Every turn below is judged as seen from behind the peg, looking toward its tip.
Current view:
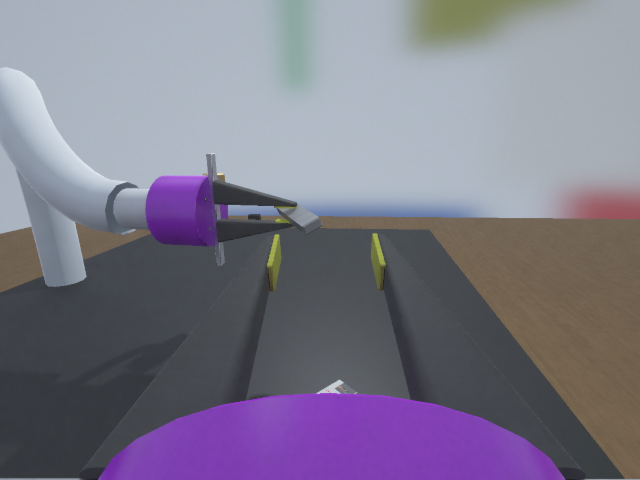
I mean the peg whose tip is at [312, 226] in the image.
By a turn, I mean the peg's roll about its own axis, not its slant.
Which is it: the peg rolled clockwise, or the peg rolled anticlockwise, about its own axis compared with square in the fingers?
Clockwise
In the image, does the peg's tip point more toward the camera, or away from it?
Toward
